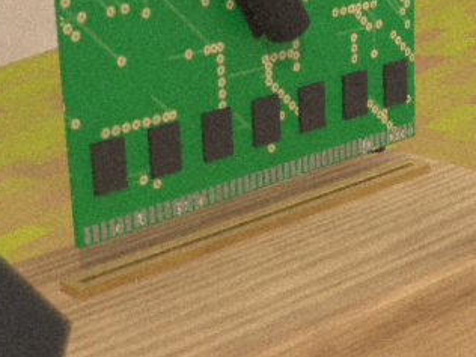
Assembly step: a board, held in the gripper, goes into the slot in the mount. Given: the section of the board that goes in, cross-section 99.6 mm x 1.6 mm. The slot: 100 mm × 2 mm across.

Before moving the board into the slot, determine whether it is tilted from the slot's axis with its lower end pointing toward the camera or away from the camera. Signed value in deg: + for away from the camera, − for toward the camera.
0
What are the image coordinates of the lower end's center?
(264, 185)
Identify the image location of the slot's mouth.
(265, 215)
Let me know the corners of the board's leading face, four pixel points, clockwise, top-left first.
(86, 243), (402, 137), (407, 138), (90, 245)
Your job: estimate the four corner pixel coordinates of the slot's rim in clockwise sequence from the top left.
(86, 276), (404, 163), (410, 165), (92, 279)
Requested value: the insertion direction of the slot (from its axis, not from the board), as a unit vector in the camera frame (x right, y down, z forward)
[0.02, 0.95, 0.30]
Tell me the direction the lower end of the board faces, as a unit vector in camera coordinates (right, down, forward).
[0.02, 0.95, 0.30]
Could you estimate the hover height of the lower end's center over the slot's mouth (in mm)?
6.9 mm
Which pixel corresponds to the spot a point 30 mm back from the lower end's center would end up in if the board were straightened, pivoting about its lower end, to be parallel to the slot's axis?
(258, 53)
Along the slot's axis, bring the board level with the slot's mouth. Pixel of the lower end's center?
(265, 215)
